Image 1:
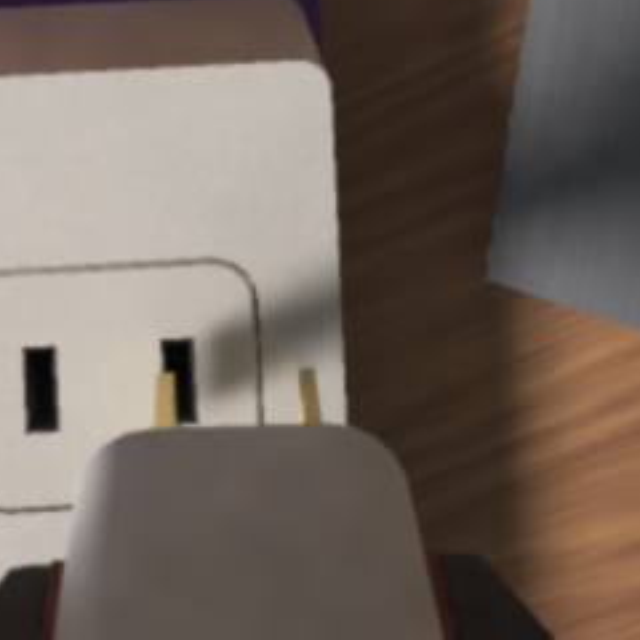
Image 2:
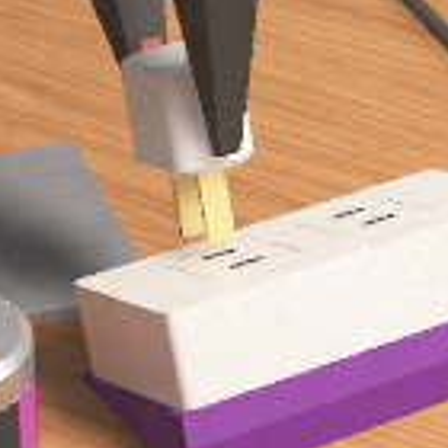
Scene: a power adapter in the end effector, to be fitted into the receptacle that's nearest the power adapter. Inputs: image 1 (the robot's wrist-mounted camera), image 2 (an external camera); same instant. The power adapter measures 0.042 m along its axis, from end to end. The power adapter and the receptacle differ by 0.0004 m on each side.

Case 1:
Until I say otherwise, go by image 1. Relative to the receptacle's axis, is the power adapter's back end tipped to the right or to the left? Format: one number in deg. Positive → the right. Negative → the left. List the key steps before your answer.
Leading end at (237, 402)
20 mm back along its center line: (244, 569)
If it were straight, that would be at (254, 565)
The difference has a component of 10.9 px to the left
At about 13.35 px/mm, that's 10.9 / 13.35 = 0.8 mm
Its back end leans asin(0.8 / 20) = 2° that way, so its leading end points to the right
=> -2
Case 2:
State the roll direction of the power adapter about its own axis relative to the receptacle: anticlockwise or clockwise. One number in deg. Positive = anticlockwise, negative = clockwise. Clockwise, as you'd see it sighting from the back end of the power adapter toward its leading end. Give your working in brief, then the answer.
Across its leading end, its midline runs from (158, 405) to (315, 400)
Matched to the receptacle, that would run from (158, 405) to (315, 400)
So it's rolled about 0°
=> 0
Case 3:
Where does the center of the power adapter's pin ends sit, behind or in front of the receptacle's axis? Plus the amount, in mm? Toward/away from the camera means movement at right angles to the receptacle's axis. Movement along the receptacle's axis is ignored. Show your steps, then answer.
Image 1: leading end at (237, 402), receptacle at (110, 385)
Image 2: leading end at (208, 239), receptacle at (232, 258)
Let g be the gap along the axis, d the offset away from image 1's camera, and s the offset to the right in image 1
s ≈ 11.5 mm
In image 1 it looks 1.0 mm out along the axis: 0.51 g + 0.86 d - 0.07 s = 1.0
In image 2 it looks 5.1 mm out along the axis: 0.97 g + 0.1 d + 0.22 s = 5.1
Solving: g = 2.6 mm, d = 0.6 mm
=> behind, 0.6 mm
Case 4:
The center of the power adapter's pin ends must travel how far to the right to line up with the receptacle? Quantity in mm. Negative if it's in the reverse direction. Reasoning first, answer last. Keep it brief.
Leading end at (237, 402), receptacle at (110, 385)
Gap along the axis ≈ 2.6 mm
Pushed straight in, it lands at (235, 386)
Its miss has a component of 124.8 px to the right
Scale that way ≈ 10.87 px/mm
Offset = 124.8 / 10.87 = 11.5 mm
=> -11.5
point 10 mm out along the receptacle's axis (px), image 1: (106, 456)
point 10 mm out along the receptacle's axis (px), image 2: (223, 213)
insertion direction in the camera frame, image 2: [0.18, 0.95, 0.25]
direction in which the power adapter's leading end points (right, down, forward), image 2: [0.15, 0.95, 0.28]
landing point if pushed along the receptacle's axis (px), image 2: (210, 250)
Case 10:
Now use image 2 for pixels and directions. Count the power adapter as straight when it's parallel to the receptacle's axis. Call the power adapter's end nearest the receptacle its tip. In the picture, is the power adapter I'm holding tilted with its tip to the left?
Yes
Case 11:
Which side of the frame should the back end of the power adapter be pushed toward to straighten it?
Left
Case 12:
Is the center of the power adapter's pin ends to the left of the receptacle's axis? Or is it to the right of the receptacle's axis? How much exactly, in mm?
left, 4.3 mm
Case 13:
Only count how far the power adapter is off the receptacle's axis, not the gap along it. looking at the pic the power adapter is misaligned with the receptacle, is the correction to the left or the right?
to the right
